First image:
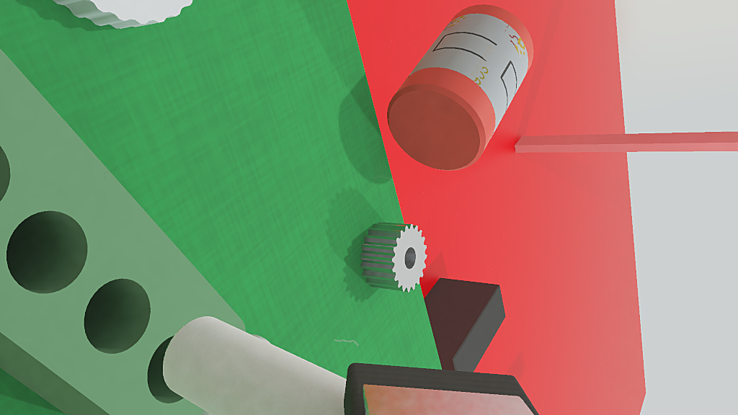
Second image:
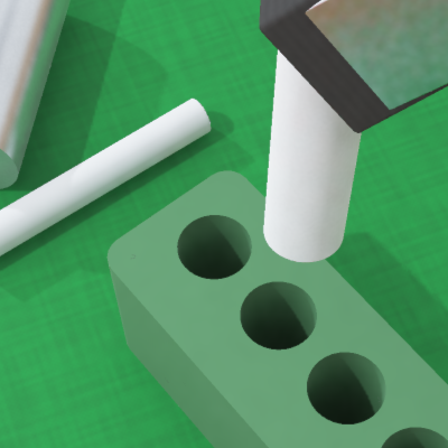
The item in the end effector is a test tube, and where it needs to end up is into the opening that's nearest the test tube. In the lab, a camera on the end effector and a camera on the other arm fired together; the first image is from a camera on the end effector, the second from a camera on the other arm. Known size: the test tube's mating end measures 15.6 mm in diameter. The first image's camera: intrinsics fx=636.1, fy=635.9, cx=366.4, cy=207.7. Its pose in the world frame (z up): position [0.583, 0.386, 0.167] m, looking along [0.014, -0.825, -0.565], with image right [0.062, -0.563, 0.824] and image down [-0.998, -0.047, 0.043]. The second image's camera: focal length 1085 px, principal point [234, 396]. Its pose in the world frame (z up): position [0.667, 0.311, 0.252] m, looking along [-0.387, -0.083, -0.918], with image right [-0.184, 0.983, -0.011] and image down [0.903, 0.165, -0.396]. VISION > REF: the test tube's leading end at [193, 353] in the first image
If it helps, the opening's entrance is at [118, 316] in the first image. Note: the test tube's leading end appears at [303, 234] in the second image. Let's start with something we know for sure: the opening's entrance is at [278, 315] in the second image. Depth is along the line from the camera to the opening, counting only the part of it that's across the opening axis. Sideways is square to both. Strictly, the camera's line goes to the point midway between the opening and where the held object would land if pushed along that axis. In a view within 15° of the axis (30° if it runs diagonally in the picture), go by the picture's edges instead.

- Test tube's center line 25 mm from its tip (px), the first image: [287, 402]
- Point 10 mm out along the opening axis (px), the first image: [146, 322]
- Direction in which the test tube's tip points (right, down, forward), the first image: [-0.80, -0.21, 0.57]
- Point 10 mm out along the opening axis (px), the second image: [279, 293]
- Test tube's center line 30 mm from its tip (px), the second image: [317, 118]
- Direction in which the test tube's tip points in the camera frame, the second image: [-0.03, 0.54, 0.84]
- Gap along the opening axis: 29.7 mm
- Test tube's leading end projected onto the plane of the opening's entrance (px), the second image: [296, 306]
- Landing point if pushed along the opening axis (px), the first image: [103, 330]
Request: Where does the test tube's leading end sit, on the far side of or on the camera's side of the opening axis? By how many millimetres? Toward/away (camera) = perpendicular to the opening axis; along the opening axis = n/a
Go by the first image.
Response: Camera's side, 2.6 mm
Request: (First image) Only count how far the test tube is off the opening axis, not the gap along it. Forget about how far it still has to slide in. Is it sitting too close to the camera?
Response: Yes
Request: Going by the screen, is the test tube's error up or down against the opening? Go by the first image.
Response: The error is down on the screen.
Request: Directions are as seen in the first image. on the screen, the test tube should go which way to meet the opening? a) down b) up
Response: b
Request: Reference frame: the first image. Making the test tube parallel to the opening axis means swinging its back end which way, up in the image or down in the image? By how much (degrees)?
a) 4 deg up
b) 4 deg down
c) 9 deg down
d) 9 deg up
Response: d
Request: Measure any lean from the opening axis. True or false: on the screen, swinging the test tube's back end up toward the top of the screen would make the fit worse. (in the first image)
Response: False
